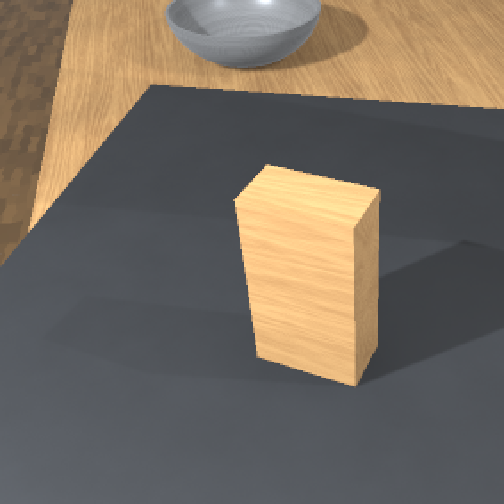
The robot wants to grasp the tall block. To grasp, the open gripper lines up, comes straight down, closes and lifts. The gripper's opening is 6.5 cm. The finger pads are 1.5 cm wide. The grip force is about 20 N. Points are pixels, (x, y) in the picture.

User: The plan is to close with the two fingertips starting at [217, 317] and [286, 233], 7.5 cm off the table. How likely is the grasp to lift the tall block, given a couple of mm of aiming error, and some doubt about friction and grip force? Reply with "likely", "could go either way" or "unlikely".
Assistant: unlikely
